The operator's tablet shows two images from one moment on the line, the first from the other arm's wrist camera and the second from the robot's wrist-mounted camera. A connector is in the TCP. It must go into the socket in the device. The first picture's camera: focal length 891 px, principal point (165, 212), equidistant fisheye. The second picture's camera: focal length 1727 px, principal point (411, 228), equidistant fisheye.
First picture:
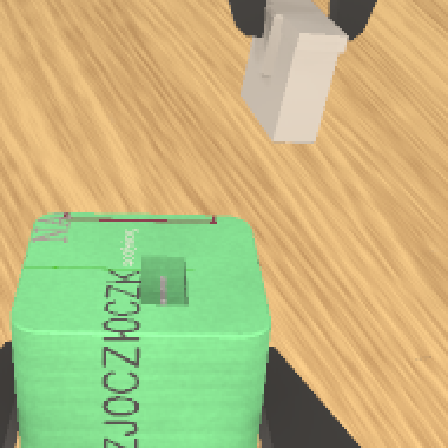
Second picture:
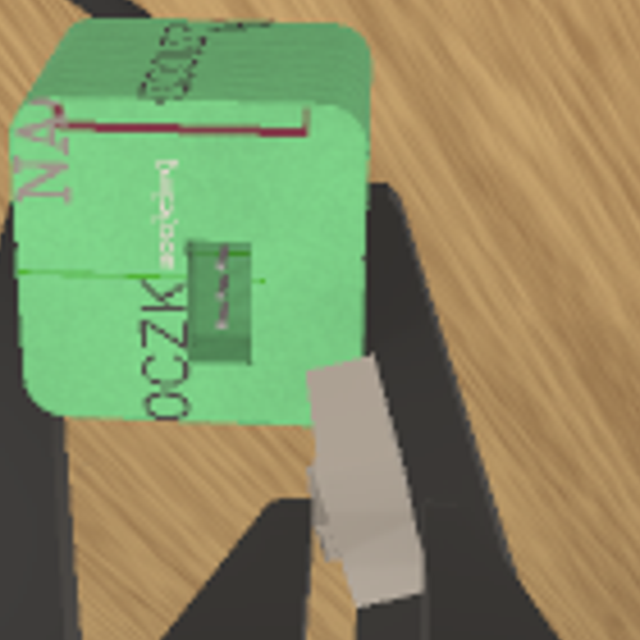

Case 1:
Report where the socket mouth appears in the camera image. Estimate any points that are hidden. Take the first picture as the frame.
(163, 279)
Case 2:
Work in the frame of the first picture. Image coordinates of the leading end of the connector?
(275, 120)
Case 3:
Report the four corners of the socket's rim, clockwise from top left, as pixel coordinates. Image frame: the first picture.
(141, 255), (185, 256), (188, 305), (140, 304)
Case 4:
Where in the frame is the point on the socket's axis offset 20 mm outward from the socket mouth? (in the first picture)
(168, 137)
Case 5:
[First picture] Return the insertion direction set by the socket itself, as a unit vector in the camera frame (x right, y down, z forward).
[-0.03, 0.90, 0.44]
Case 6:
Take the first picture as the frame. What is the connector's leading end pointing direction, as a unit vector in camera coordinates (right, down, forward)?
[-0.16, 0.83, 0.54]
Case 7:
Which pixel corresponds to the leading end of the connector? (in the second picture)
(355, 419)
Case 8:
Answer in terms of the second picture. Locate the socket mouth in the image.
(219, 303)
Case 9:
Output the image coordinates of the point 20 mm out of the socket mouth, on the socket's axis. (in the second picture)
(196, 409)
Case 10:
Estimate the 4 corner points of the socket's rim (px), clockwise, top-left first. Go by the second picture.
(186, 240), (252, 242), (252, 364), (188, 362)
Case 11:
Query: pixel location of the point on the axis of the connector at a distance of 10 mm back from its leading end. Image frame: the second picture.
(368, 497)
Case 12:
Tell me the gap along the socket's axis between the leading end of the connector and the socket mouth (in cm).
2.2 cm
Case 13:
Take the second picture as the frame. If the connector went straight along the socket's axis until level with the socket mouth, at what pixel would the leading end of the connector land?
(361, 299)
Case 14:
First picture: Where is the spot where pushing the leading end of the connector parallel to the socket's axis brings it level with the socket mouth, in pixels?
(261, 277)
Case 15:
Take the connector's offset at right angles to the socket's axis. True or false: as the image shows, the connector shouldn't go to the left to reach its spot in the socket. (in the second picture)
False
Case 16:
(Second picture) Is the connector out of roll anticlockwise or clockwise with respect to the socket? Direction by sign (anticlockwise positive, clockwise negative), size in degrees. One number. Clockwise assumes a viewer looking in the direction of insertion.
14
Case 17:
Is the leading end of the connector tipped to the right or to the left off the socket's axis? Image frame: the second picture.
Left
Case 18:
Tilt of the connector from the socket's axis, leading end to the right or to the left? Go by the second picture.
Left
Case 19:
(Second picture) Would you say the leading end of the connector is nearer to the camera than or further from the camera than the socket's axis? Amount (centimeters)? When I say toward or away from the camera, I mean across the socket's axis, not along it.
Nearer, 0.2 cm
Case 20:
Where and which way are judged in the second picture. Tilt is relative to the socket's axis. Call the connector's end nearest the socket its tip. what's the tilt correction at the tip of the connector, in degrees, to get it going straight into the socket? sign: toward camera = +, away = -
-6°
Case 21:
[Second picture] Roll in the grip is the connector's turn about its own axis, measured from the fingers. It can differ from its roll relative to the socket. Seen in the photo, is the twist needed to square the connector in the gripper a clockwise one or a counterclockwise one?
It's a clockwise twist.
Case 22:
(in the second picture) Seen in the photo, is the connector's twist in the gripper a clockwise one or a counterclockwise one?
It's a counterclockwise twist.
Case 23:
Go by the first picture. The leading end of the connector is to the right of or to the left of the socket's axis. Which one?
Right
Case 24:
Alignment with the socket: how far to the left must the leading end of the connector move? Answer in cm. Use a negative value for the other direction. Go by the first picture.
1.3
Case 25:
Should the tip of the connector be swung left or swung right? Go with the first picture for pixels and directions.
It should be swung right.
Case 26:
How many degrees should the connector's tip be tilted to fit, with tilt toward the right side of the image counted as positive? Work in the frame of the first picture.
8°
